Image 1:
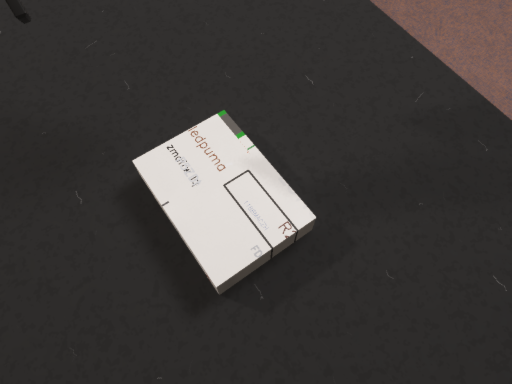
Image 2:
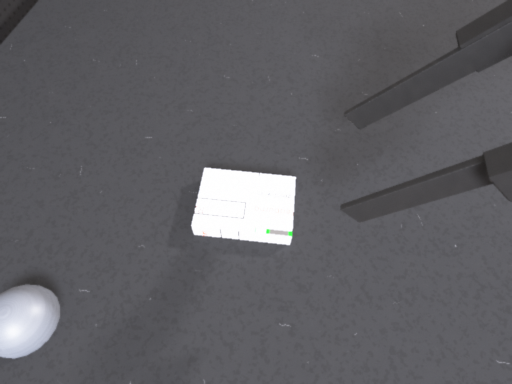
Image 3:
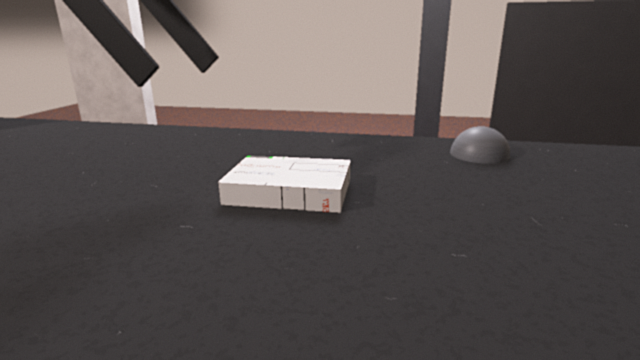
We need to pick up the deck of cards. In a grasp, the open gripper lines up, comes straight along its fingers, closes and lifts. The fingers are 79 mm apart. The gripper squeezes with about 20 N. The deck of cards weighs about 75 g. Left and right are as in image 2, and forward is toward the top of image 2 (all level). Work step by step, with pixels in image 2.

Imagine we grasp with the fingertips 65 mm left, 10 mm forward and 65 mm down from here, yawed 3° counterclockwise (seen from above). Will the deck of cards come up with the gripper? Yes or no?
Open fingertips: (252, 237) and (262, 161)
Their height above the table: 25 mm
Way in: clear.
Between the pads: nothing. They close 2 mm short of it.
Answer: No
